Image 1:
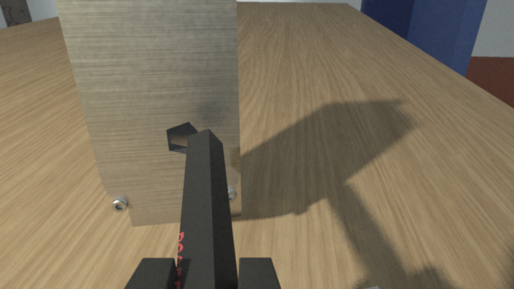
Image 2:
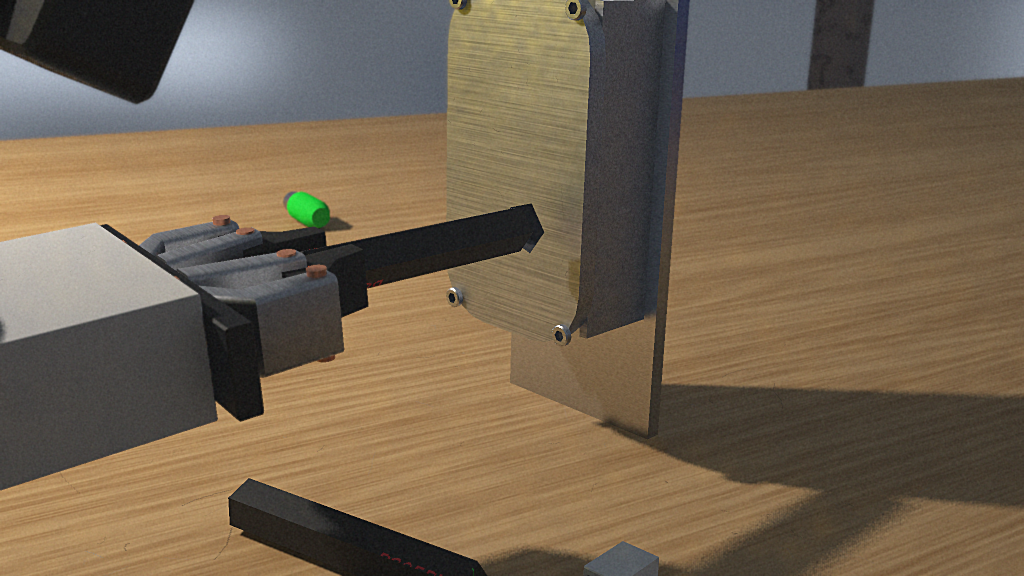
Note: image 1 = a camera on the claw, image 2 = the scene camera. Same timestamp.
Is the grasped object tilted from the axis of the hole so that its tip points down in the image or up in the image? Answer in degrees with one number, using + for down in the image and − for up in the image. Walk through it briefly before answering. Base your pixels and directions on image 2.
Tip at (516, 227)
50 mm back along its center line: (383, 257)
If it were straight, that would be at (383, 257)
The difference has a component of 0.0 px up in the image
At about 3.78 px/mm, that's 0.0 / 3.78 = 0.0 mm
Its tail end leans asin(0.0 / 50) = 0° that way
Answer: 0

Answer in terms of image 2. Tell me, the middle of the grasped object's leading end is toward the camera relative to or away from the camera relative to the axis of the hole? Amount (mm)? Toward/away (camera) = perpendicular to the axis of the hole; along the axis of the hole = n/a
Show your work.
Image 2: tip at (516, 227), hole at (524, 226)
Image 1: tip at (204, 144), hole at (184, 139)
Let g be the gap along the axis, d the offset away from image 2's camera, and s the offset downward in image 2
s ≈ -0.3 mm
In image 2 it looks 2.3 mm out along the axis: 0.72 g + 0.7 d = 2.3
In image 1 it looks 7.7 mm across the axis (right is positive): -0.86 d + 0.51 s = 7.7
Solving: g = 12.1 mm, d = -9.1 mm
Answer: Toward, 9.1 mm

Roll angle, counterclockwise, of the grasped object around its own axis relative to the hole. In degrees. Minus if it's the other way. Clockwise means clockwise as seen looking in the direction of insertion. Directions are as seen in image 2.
0
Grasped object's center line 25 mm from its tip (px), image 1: (204, 180)
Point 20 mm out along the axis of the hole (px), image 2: (477, 237)
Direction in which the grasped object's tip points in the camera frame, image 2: [0.71, -0.19, 0.68]
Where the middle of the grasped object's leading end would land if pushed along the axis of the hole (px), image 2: (545, 221)
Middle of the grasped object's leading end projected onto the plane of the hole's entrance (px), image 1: (204, 130)
